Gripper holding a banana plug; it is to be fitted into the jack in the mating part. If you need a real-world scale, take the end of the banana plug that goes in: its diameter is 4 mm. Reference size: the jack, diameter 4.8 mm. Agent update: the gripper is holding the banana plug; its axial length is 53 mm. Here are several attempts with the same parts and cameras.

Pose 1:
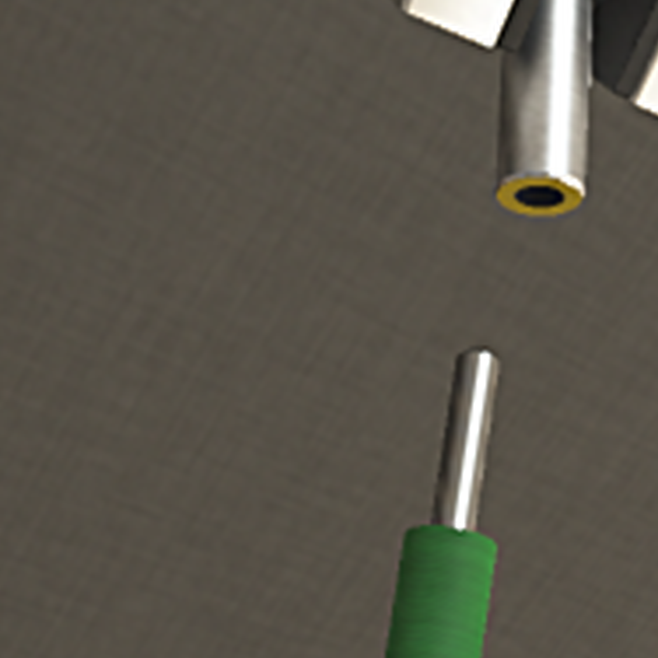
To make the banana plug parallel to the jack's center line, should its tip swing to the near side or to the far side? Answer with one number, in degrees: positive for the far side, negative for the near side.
-3
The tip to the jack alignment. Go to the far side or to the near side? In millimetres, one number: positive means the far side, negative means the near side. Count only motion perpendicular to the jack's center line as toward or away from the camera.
-1.9
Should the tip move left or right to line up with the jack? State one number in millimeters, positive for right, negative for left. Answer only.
4.9
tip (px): (478, 355)
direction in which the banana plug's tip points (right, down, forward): [0.15, -0.97, 0.20]

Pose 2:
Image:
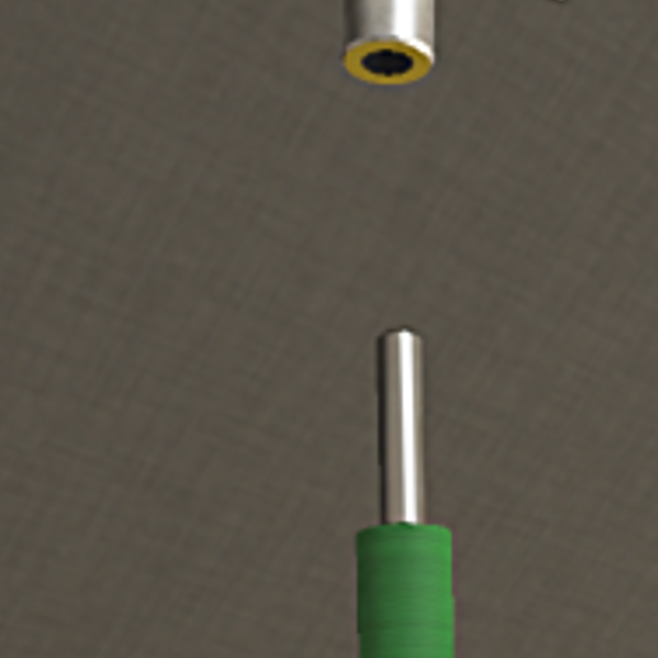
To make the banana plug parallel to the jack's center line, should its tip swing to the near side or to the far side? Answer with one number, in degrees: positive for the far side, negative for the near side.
3
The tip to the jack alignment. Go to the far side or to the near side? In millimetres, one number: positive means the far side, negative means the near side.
-1.9
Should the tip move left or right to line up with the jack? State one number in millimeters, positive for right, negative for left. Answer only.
-1.4
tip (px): (398, 333)
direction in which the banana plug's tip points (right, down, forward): [-0.03, -1.00, 0.08]

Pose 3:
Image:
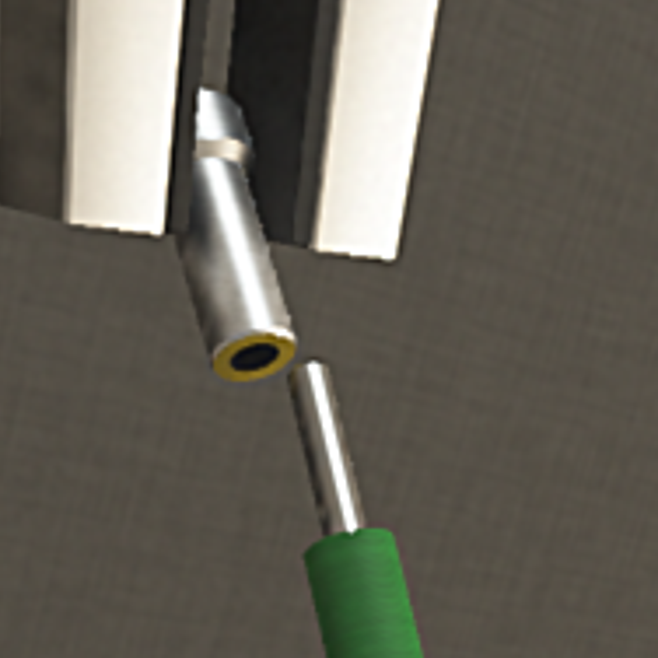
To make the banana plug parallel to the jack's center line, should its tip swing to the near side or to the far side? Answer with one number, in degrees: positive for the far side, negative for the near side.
3
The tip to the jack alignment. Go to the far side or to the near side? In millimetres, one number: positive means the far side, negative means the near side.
-0.5
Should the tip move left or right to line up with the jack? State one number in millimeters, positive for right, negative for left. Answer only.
-4.3
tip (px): (306, 368)
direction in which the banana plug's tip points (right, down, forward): [-0.23, -0.94, 0.24]

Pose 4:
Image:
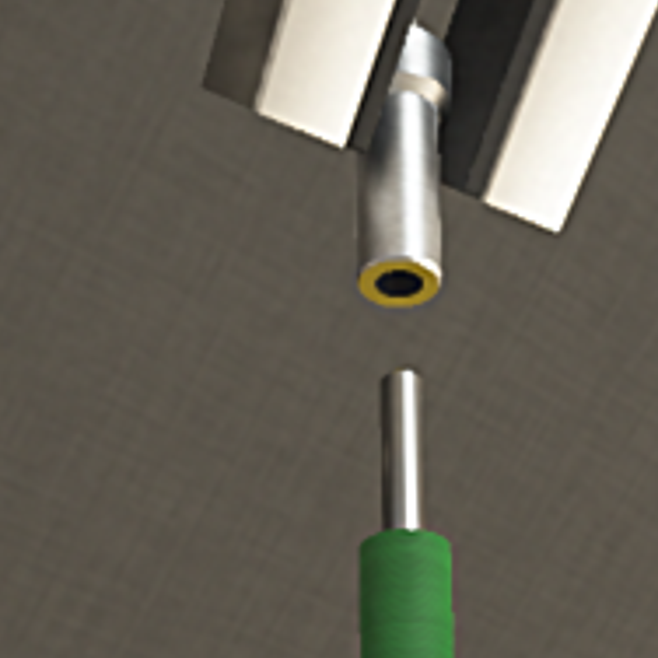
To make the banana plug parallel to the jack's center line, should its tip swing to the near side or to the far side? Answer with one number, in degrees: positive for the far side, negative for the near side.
0
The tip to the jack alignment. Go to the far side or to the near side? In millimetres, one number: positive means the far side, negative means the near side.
0.0
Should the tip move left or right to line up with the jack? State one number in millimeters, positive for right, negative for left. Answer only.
0.0
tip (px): (400, 377)
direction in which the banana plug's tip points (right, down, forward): [-0.02, -0.94, 0.34]
